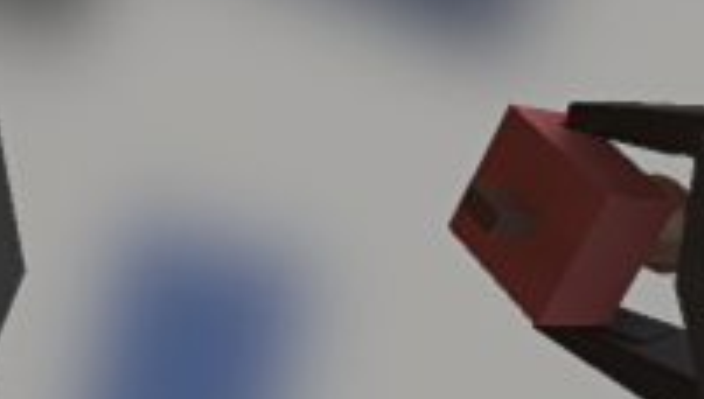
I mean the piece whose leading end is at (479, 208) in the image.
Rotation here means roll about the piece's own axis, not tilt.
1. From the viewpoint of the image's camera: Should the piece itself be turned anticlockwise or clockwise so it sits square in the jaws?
Anticlockwise
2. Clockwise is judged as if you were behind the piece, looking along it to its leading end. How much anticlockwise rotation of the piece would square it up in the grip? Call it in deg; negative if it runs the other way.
-20
